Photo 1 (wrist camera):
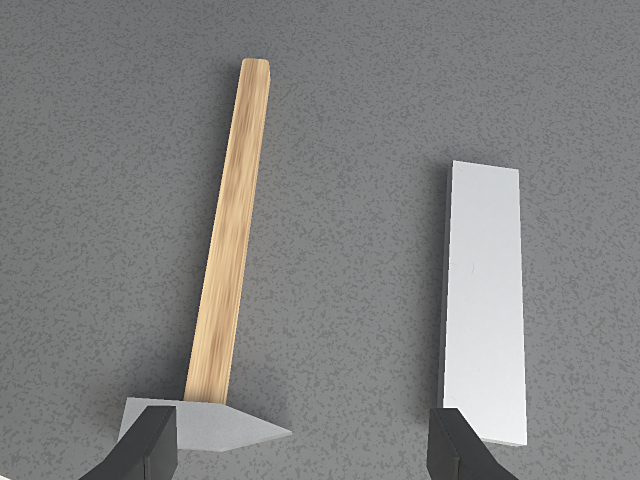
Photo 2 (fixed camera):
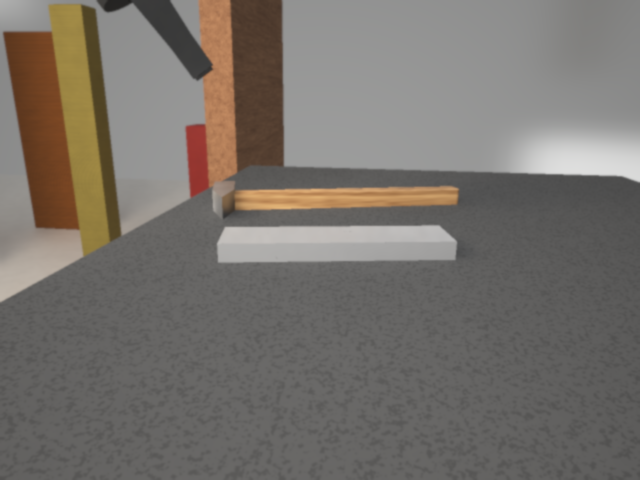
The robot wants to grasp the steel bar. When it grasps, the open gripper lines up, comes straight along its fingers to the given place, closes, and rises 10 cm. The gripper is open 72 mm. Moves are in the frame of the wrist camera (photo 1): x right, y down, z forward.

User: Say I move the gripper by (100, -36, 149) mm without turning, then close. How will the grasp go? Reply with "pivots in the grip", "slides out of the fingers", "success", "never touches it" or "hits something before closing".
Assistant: success

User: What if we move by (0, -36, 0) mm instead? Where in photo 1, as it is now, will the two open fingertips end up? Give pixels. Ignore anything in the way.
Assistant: (177, 311) and (427, 314)

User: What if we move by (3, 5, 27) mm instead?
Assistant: (209, 417) and (419, 419)

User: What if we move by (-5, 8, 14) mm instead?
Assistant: (173, 444) and (401, 445)
